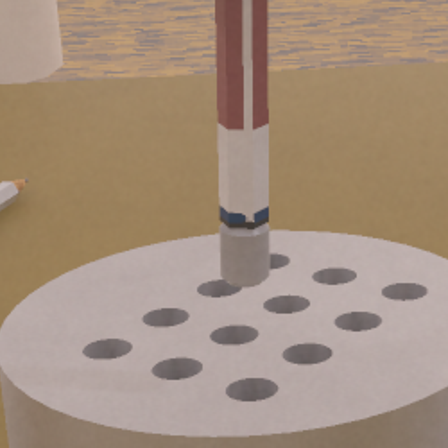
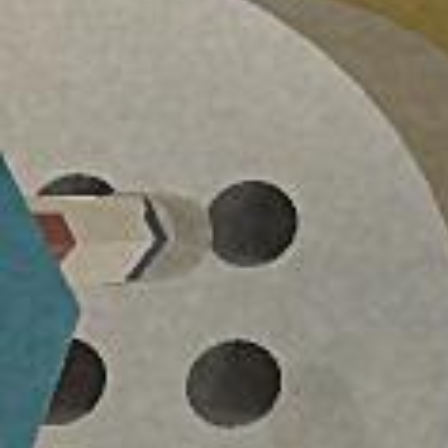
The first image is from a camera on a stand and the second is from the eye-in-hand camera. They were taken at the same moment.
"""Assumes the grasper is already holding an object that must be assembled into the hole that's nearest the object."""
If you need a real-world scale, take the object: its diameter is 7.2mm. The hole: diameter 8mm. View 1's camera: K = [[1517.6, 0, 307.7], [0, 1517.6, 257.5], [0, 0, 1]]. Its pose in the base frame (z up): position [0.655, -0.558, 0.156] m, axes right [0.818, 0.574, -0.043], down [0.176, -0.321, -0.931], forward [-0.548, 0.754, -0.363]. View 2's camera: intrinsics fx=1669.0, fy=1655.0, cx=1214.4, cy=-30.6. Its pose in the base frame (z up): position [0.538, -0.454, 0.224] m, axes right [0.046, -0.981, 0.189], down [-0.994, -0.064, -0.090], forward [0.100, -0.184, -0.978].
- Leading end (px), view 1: (245, 280)
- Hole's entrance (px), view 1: (251, 389)
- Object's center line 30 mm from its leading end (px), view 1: (242, 83)
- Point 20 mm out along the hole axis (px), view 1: (244, 266)
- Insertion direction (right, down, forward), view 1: [0.04, 0.93, 0.36]
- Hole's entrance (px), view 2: (250, 223)
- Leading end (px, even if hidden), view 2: (168, 236)
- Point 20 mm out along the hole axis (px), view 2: (157, 238)
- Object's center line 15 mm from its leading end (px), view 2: (82, 239)
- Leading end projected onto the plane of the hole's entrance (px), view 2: (250, 223)
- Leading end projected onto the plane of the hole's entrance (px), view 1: (252, 389)

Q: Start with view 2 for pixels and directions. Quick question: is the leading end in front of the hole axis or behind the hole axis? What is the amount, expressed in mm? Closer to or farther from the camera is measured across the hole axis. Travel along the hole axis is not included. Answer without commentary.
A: 0.0 mm
